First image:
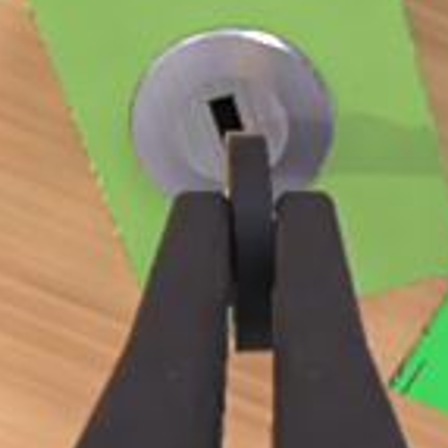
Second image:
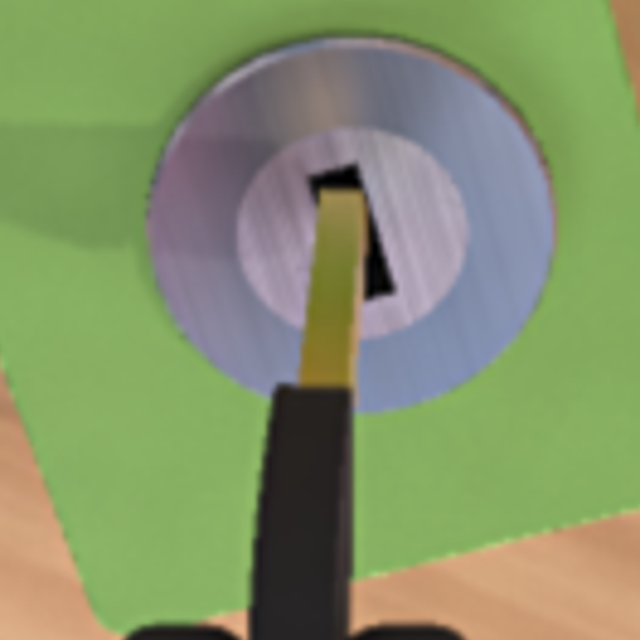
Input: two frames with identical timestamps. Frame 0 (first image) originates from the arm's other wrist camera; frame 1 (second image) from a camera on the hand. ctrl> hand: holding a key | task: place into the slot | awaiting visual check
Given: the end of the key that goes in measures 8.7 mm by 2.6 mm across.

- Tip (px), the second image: [344, 226]
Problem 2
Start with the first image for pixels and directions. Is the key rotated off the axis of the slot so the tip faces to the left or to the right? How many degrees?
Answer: 4 deg left
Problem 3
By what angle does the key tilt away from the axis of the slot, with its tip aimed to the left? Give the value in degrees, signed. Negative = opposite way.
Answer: 4
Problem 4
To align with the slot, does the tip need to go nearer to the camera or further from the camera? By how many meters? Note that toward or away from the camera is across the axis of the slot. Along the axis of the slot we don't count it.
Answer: 0.0017 m nearer
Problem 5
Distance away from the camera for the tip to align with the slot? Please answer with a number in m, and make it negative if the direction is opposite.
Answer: -0.0017
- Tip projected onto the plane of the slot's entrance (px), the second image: [343, 209]
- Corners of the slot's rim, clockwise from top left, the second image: [306, 175], [357, 161], [397, 292], [347, 306]
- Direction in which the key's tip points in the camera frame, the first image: [-0.06, -0.38, 0.92]
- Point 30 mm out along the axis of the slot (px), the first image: [222, 235]
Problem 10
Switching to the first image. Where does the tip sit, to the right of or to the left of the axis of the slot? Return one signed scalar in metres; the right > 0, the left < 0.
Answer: 0.0007
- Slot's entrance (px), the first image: [231, 130]
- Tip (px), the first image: [235, 150]
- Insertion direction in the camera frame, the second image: [0.00, -0.29, 0.96]
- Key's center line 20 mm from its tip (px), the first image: [242, 197]
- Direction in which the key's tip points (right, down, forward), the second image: [0.07, -0.42, 0.90]
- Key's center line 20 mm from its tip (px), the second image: [325, 424]
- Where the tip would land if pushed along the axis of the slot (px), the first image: [235, 142]
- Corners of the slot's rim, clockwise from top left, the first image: [207, 100], [232, 93], [254, 159], [229, 166]
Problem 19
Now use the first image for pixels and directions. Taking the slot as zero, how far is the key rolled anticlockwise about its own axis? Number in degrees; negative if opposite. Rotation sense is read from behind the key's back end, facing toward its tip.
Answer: -16
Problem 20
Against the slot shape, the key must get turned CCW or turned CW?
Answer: CCW
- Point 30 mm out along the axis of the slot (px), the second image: [367, 485]
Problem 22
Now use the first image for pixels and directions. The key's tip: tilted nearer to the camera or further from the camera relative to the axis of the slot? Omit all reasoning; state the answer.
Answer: Further
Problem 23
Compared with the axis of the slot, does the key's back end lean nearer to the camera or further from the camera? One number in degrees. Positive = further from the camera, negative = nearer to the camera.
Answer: -8
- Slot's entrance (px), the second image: [352, 234]
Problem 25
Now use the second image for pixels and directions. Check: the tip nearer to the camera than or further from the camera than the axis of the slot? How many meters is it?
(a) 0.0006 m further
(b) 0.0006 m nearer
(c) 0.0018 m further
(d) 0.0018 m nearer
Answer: d
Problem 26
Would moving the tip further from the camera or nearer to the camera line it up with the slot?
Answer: Further
